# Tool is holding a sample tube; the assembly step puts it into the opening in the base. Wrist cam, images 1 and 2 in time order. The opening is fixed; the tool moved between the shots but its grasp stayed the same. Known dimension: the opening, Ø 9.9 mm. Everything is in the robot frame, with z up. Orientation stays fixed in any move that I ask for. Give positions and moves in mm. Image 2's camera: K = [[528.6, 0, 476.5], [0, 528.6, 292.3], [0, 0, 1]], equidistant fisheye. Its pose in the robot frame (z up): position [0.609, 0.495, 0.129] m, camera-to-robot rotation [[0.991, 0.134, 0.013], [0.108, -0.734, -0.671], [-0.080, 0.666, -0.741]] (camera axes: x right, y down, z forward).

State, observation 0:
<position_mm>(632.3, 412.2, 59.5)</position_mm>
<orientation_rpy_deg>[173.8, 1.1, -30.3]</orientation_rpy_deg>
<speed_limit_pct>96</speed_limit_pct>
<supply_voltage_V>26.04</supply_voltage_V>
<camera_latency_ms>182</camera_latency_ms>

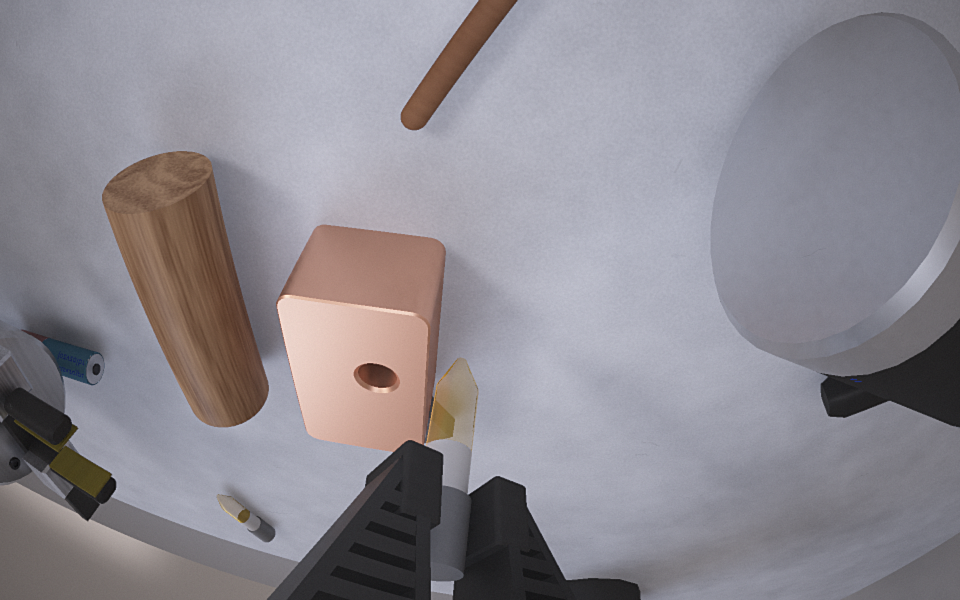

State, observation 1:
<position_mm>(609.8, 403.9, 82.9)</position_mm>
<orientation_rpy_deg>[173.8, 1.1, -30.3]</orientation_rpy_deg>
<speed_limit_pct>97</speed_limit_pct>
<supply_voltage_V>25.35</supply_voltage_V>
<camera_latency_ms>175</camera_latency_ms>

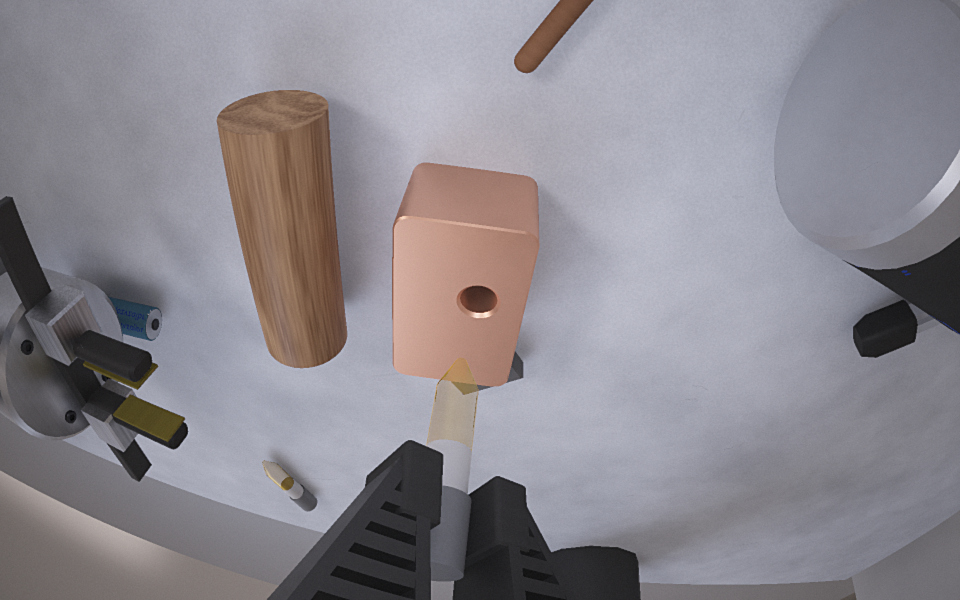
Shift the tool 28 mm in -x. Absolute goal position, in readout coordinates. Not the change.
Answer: (581.8, 403.9, 82.9)
